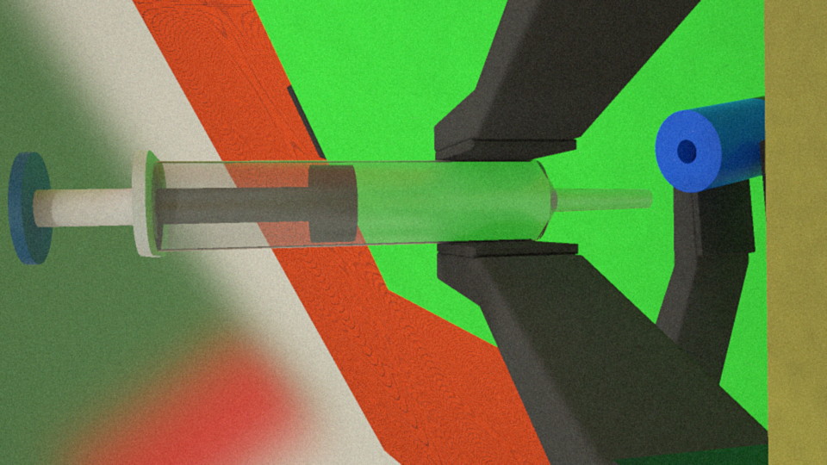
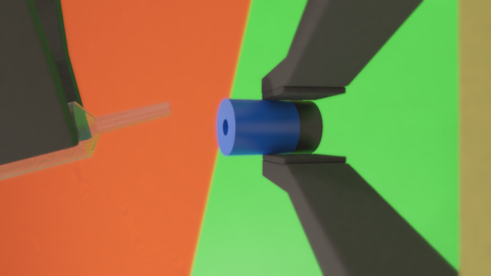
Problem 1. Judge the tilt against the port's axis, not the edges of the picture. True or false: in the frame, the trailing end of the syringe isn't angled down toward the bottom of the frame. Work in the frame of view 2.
False

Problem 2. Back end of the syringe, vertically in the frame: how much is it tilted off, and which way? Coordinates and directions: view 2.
15°, down

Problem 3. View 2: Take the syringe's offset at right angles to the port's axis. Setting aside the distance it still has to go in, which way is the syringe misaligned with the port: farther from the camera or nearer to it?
Nearer

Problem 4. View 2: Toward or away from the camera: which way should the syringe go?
Away from the camera

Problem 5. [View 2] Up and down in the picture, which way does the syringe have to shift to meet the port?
Down

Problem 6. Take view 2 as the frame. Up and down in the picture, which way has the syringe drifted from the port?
Up

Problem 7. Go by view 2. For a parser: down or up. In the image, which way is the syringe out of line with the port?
up

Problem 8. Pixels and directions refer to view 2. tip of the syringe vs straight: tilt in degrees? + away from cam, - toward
-10°
